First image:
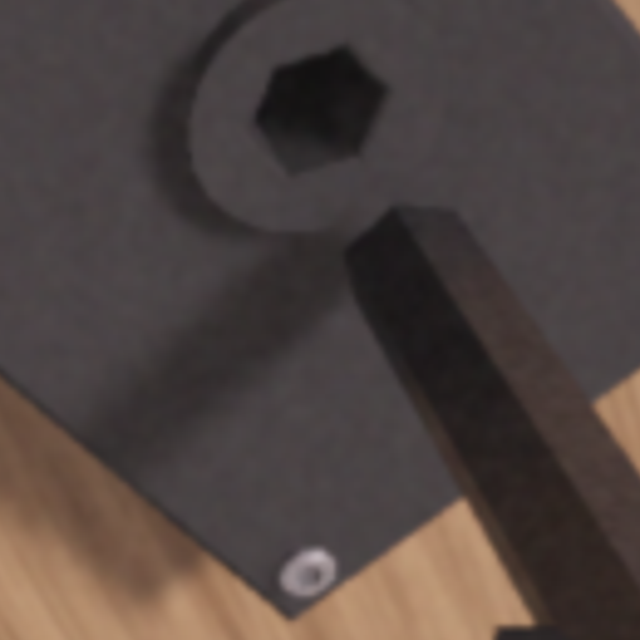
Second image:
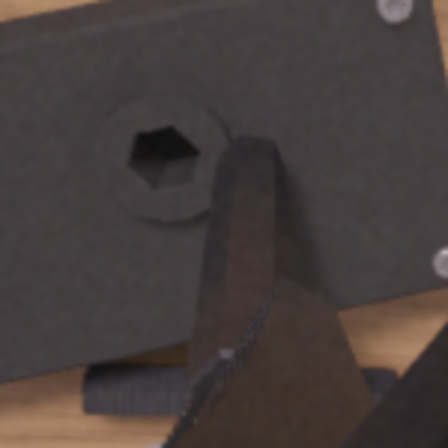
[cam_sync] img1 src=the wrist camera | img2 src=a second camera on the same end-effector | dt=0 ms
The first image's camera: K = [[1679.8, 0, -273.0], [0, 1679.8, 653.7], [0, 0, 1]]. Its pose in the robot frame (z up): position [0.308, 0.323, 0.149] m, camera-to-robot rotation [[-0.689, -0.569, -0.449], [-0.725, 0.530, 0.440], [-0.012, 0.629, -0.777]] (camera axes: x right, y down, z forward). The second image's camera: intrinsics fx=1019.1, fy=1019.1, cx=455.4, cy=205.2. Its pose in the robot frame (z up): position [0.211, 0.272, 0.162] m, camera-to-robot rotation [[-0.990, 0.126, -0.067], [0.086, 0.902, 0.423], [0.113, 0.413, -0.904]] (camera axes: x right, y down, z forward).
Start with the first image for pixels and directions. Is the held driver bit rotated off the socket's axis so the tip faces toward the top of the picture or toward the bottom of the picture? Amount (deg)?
up, 2°
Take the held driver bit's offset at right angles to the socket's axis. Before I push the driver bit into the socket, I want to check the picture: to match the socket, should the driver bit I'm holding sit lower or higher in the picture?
higher
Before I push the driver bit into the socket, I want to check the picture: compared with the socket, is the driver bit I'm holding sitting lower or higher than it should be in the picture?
lower
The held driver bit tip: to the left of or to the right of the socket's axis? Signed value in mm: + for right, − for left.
+8
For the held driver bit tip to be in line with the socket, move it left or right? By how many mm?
left, 8 mm
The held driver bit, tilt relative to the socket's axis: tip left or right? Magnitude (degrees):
left, 1°
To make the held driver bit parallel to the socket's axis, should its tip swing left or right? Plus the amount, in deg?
right, 1°
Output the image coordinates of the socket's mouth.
(317, 114)
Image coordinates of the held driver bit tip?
(401, 253)
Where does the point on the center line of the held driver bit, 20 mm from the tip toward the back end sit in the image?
(488, 391)
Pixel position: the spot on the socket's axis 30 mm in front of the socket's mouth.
(442, 295)
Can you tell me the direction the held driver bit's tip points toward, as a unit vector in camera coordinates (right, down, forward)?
[0.00, -0.66, 0.75]
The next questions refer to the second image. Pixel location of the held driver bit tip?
(252, 163)
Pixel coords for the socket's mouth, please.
(164, 160)
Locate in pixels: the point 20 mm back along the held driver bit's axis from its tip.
(248, 226)
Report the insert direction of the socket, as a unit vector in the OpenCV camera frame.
[-0.11, -0.41, 0.90]
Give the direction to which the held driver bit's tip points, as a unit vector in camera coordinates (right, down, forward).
[-0.15, -0.43, 0.89]
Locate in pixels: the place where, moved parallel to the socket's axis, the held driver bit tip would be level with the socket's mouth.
(253, 155)
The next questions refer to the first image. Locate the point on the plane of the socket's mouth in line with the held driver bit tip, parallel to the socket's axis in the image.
(390, 236)
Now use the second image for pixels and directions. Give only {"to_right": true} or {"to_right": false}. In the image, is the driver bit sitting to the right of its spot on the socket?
{"to_right": true}
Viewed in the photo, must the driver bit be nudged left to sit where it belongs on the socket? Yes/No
Yes
